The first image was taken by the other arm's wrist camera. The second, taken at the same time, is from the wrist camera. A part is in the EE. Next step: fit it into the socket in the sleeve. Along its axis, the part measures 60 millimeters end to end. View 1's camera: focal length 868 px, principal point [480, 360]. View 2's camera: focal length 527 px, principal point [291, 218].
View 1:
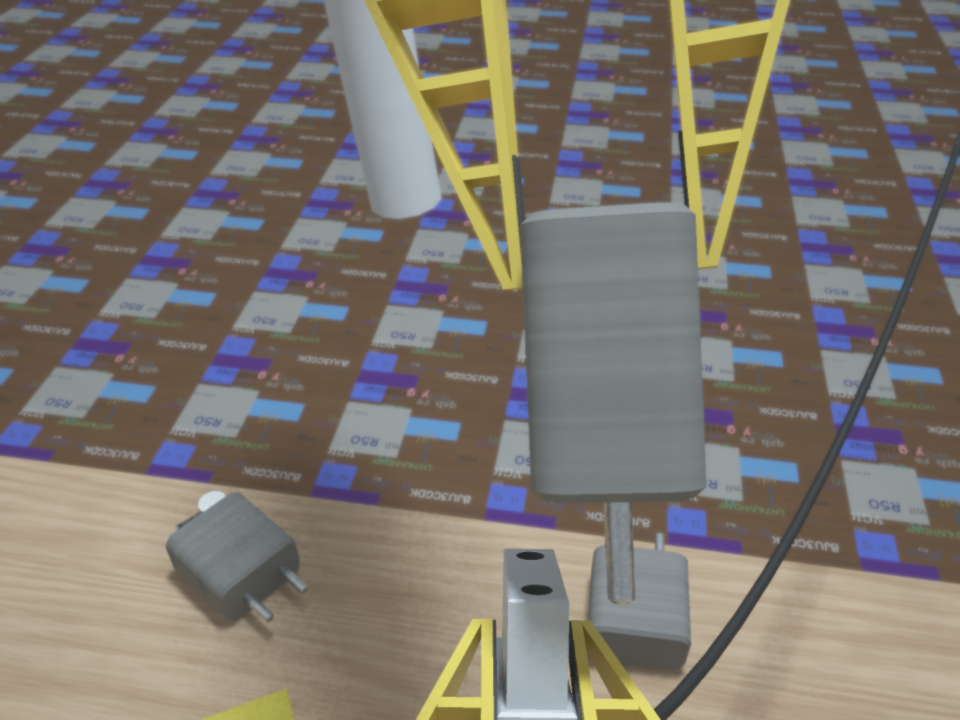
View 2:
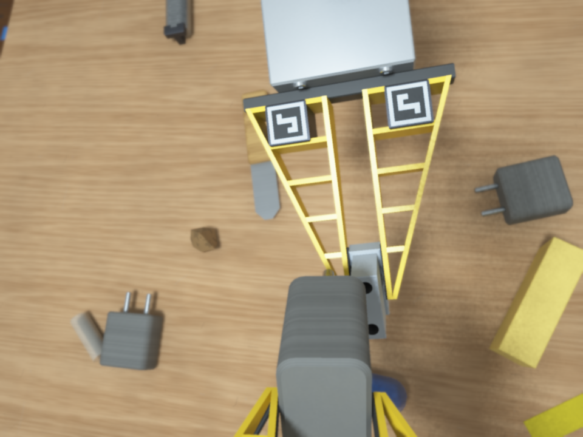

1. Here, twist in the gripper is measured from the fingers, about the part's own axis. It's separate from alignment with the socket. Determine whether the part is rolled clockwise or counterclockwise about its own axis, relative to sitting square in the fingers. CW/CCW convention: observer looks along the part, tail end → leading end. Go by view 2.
counterclockwise
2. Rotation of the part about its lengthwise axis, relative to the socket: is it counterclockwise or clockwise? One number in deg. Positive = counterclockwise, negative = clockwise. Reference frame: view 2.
-8
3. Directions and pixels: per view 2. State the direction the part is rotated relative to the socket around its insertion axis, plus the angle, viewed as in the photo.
clockwise, 8°
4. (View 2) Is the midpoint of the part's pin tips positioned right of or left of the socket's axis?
left
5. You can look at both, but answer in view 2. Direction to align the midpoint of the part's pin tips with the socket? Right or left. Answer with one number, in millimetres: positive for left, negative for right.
-15.6
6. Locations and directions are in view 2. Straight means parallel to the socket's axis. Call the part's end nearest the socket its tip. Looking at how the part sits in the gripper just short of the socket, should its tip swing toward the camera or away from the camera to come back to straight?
Its tip should swing 3° away from the camera.
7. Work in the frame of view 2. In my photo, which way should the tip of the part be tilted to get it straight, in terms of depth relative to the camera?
Away from the camera
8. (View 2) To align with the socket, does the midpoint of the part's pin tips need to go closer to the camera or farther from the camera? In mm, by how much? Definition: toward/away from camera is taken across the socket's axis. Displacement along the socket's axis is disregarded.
farther, 5.4 mm
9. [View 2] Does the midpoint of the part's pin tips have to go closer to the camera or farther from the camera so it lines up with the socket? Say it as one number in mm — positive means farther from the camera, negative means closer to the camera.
5.4
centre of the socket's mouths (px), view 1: [533, 571]
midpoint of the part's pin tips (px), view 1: [620, 584]
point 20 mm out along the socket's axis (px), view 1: [535, 460]
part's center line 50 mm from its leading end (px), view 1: [607, 286]
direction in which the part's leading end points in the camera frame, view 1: [0.04, 1.00, 0.01]
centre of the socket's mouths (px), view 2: [368, 309]
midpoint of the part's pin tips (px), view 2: [329, 294]
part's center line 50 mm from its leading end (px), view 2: [326, 390]
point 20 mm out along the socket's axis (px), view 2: [367, 340]
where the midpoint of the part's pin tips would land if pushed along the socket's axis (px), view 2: [329, 293]
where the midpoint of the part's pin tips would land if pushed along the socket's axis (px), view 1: [619, 589]
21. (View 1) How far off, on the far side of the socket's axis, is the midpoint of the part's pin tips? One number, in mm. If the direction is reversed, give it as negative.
-7.0
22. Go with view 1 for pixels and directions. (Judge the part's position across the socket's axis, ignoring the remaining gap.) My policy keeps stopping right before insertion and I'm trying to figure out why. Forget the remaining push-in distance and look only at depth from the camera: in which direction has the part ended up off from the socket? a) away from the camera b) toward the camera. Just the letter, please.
b
